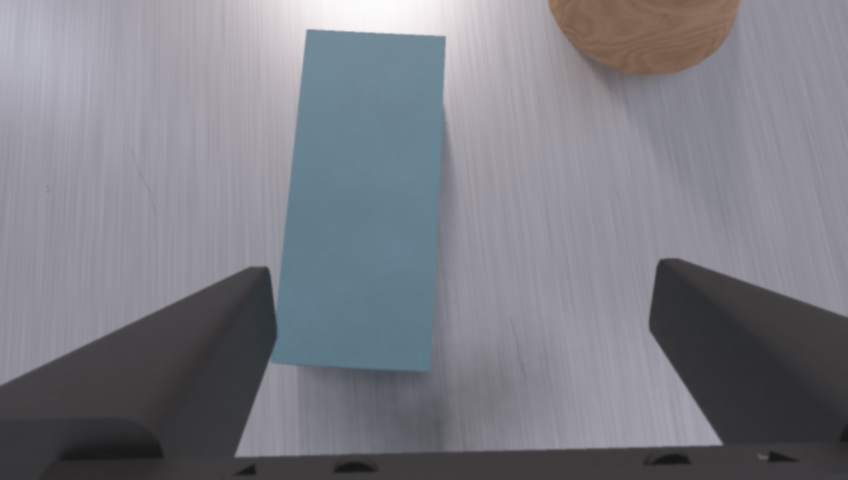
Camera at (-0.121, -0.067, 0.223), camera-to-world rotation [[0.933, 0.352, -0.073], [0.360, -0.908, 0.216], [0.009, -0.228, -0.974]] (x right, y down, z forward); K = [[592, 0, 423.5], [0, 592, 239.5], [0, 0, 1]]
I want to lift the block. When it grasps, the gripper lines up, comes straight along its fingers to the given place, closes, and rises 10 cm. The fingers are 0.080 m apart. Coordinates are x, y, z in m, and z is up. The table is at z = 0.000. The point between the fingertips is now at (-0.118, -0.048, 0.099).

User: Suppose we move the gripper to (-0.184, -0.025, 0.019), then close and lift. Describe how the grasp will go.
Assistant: A finger hits the block on the way in.

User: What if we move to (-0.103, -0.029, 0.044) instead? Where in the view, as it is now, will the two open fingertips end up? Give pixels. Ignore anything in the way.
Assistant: (388, 284) and (649, 279)

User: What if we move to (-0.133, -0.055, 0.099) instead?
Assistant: (194, 308) and (574, 300)

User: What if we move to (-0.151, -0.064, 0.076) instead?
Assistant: (147, 329) and (472, 322)

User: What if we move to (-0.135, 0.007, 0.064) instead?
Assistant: (328, 121) and (603, 116)

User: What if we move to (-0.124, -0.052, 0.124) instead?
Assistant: (200, 294) and (674, 285)

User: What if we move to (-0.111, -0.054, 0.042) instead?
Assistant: (331, 352) and (596, 346)

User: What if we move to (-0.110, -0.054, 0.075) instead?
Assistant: (317, 349) and (641, 342)

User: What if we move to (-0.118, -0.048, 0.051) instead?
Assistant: (313, 322) and (589, 317)
